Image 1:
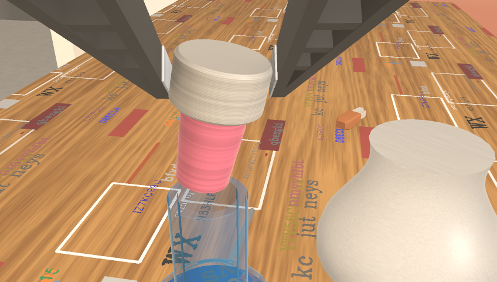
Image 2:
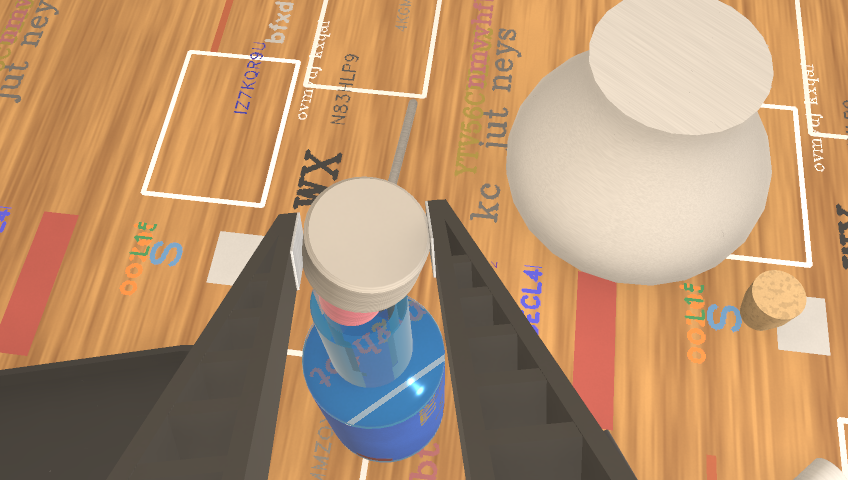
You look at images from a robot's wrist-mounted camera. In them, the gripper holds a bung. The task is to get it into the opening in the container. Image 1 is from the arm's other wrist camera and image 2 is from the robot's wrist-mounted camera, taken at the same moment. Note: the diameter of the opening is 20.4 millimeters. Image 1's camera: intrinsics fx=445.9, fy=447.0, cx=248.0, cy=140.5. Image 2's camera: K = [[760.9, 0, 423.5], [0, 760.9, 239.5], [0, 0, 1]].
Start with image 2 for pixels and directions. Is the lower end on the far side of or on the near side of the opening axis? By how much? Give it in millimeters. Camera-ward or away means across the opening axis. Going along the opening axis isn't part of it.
near side, 1 mm
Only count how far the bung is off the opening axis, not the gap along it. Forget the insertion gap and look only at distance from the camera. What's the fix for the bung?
Move it away from the camera.
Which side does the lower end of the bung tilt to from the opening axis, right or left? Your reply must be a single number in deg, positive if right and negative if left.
-10.6
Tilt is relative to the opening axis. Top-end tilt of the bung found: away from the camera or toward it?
The top end is tilted 4.7° toward the camera.
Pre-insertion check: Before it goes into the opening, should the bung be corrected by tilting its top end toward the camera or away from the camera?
Its top end should be tilted 4.7° away from the camera.
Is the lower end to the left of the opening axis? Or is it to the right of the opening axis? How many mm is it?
left, 2 mm
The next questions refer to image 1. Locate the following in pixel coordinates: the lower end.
(202, 176)
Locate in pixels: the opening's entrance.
(207, 194)
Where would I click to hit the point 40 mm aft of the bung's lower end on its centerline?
(224, 59)
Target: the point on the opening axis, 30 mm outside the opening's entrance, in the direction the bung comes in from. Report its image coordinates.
(203, 110)
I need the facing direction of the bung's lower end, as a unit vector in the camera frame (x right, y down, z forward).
[-0.20, 0.85, 0.48]
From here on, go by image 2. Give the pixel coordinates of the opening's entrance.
(358, 300)
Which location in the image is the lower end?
(351, 295)
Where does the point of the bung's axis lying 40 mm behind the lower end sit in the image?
(368, 233)
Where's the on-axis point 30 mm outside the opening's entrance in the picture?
(346, 255)
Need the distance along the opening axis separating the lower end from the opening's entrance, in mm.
7 mm
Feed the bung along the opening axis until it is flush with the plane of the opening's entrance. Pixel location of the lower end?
(353, 305)
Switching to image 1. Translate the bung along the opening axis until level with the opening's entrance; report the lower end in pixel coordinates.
(203, 196)
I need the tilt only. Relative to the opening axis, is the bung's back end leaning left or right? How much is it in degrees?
right, 11.1°
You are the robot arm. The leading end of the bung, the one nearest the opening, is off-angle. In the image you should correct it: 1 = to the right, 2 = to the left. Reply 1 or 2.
1
